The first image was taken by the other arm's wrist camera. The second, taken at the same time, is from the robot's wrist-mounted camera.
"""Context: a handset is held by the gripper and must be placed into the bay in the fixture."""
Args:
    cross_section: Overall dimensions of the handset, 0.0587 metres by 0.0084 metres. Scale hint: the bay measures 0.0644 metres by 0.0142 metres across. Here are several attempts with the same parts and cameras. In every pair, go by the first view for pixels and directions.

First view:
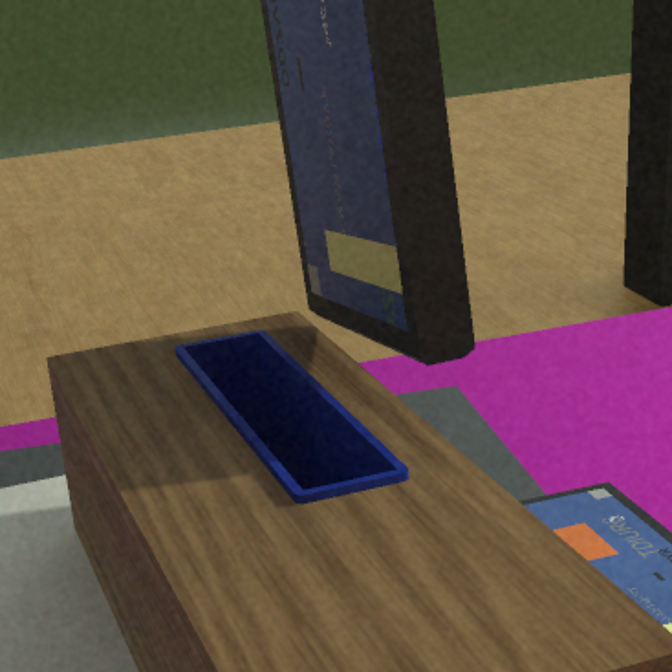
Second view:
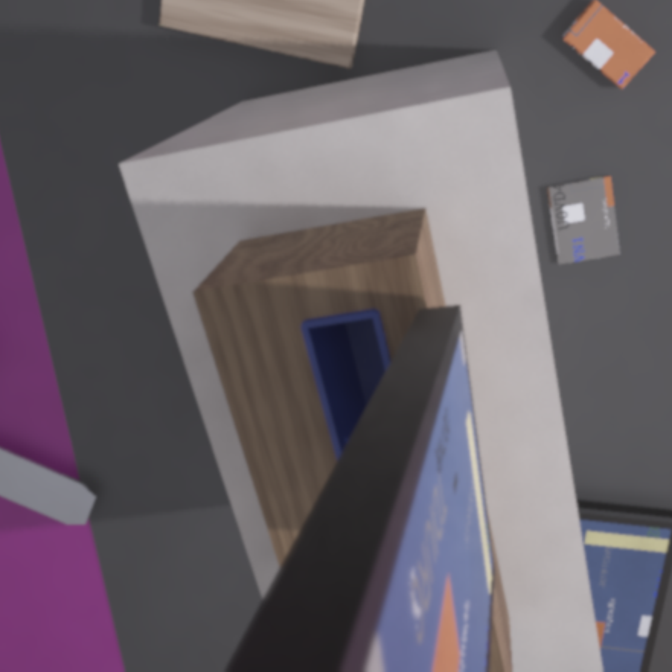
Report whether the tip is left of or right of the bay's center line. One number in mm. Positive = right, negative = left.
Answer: +18
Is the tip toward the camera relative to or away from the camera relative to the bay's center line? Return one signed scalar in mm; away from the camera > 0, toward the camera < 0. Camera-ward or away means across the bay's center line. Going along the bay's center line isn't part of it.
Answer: +11
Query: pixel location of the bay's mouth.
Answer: (277, 401)

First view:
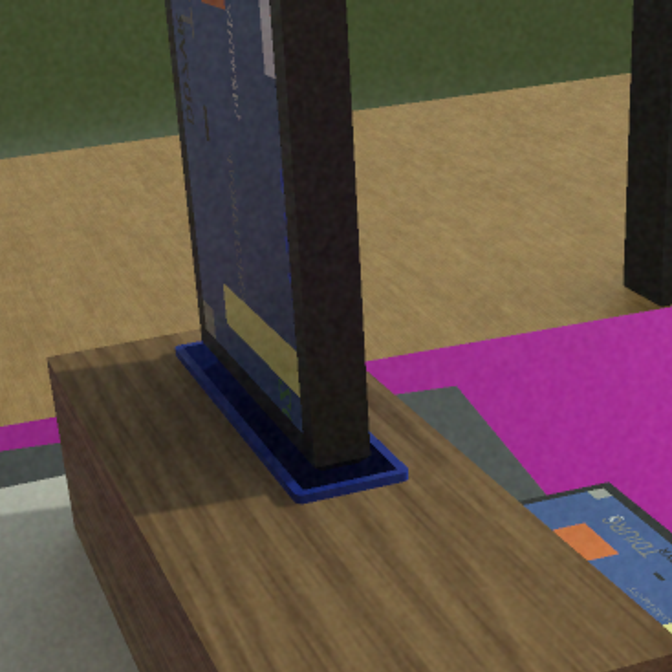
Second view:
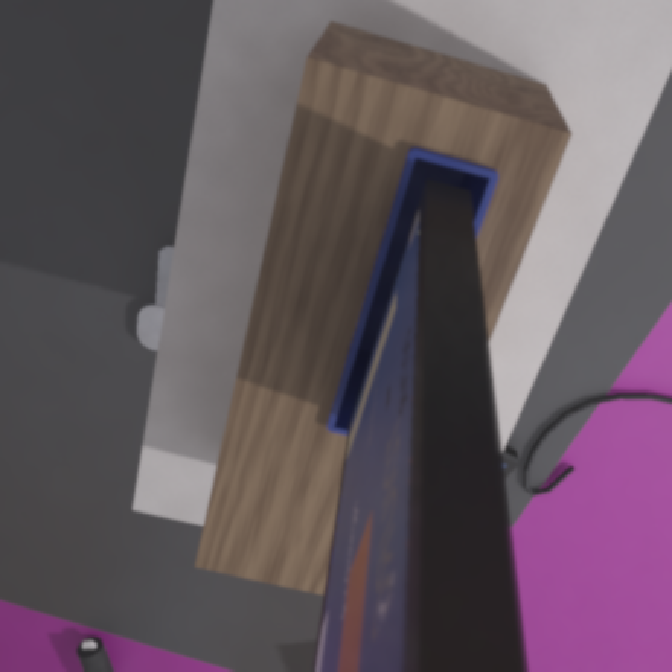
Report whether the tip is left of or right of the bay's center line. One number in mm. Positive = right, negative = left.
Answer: 0
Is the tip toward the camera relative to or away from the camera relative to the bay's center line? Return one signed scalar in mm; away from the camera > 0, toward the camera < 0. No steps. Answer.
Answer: 0
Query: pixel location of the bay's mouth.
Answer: (277, 401)

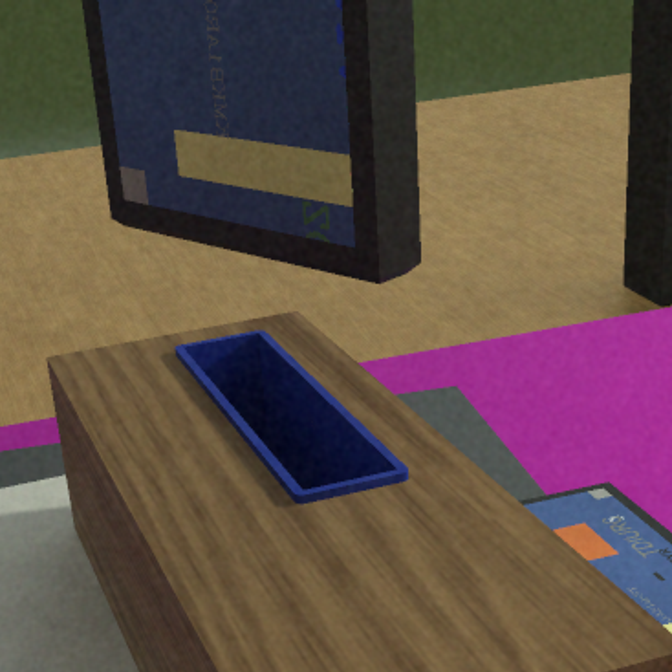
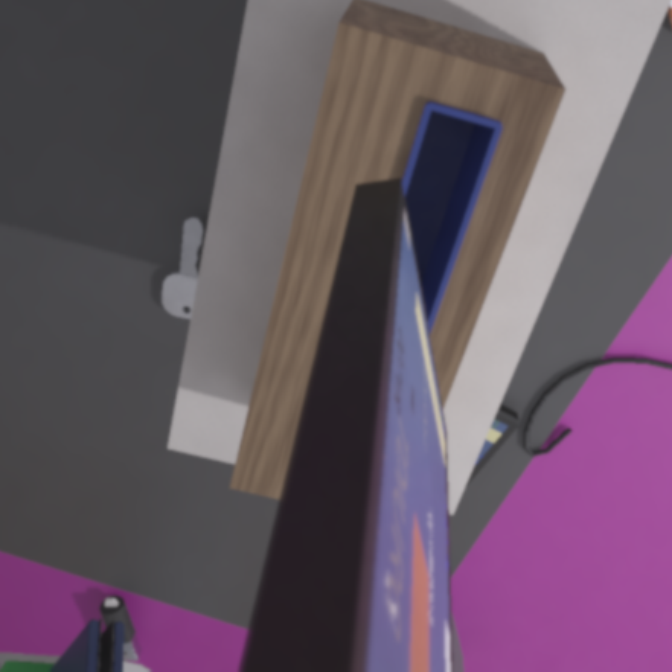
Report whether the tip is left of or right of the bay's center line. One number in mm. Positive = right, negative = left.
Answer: -2
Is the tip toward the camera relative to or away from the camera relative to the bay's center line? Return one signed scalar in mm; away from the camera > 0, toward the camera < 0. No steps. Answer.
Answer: -3
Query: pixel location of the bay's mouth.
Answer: (277, 401)
